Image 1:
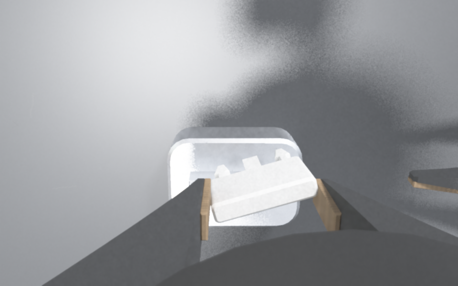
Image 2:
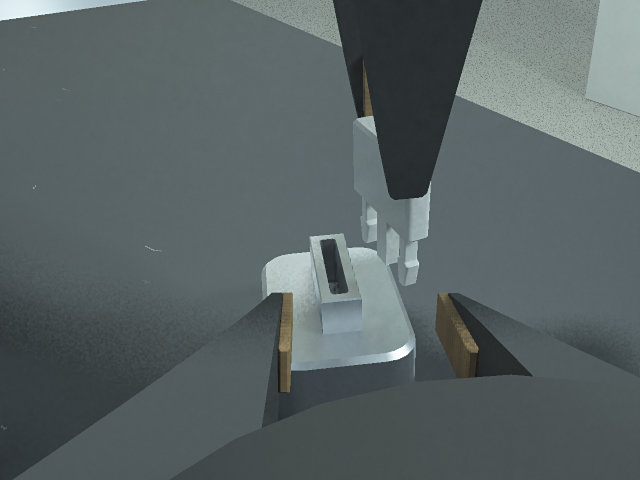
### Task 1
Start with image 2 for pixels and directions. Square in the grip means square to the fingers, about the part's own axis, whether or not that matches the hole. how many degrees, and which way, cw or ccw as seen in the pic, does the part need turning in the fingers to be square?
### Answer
16° cw

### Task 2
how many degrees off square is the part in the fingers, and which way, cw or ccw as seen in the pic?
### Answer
16° ccw

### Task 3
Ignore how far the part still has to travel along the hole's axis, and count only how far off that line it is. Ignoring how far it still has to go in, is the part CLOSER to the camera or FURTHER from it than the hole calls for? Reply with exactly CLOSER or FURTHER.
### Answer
CLOSER

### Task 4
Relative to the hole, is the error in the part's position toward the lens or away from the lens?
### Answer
Toward the lens

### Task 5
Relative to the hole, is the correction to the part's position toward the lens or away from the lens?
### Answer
Away from the lens

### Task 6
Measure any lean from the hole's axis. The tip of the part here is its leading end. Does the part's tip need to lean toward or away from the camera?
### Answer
It needs to lean toward the camera.

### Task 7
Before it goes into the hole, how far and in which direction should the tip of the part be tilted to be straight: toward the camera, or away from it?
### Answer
3° toward the camera

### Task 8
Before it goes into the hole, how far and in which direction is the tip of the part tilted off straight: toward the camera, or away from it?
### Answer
3° away from the camera

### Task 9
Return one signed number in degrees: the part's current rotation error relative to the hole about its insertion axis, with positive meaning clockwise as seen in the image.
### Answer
-16

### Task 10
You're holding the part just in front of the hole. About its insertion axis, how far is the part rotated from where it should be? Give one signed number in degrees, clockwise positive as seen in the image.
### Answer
-16°

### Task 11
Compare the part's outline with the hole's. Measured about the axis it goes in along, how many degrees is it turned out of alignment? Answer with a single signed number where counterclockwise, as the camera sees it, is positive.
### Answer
+16 degrees

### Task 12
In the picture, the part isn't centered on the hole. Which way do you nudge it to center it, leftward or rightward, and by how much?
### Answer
Leftward, 17 mm
